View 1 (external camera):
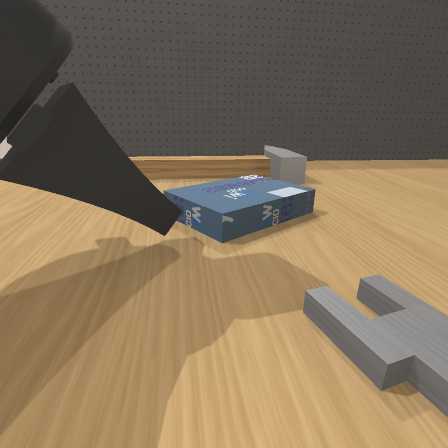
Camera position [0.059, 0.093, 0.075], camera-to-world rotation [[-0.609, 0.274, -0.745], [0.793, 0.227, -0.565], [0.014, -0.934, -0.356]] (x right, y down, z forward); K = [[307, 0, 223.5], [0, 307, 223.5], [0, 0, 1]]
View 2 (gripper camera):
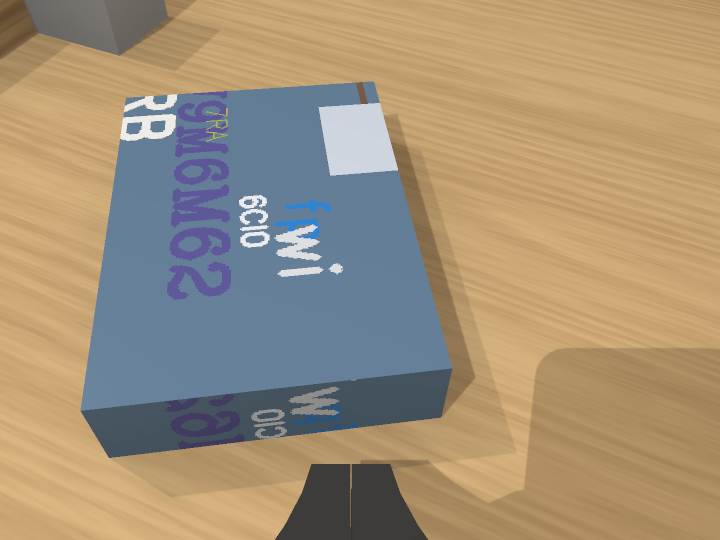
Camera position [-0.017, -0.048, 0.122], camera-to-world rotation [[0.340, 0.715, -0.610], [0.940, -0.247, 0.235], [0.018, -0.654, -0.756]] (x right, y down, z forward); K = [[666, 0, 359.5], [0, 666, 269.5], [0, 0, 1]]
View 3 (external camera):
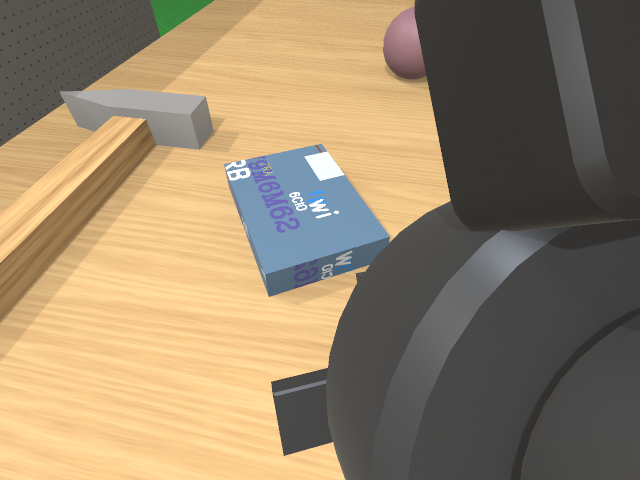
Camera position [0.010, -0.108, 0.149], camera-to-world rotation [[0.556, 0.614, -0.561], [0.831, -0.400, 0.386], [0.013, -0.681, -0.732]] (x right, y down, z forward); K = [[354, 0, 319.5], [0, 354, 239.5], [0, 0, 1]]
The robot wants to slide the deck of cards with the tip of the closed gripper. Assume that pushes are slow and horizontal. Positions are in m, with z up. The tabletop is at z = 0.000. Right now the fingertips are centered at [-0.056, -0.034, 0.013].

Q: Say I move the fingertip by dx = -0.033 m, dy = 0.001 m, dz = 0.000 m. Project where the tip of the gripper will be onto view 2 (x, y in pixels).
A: [300, 353]

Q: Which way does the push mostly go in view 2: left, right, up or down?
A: up

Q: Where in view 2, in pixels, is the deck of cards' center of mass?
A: [264, 237]

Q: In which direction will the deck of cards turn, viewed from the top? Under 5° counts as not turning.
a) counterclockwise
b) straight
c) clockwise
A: b
